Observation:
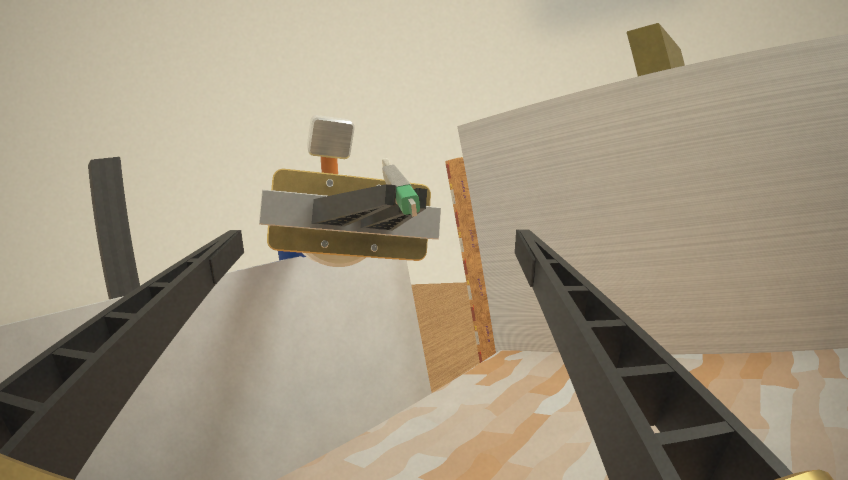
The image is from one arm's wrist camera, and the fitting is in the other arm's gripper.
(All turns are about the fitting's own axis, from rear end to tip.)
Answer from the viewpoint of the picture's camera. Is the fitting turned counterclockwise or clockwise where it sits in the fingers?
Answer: counterclockwise

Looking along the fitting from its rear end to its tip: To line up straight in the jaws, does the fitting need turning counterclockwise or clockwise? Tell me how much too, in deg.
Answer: 18 degrees counterclockwise

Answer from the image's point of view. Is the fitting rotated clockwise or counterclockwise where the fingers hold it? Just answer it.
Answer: counterclockwise

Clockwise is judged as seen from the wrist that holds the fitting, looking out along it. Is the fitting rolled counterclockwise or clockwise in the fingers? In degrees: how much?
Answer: 18 degrees clockwise
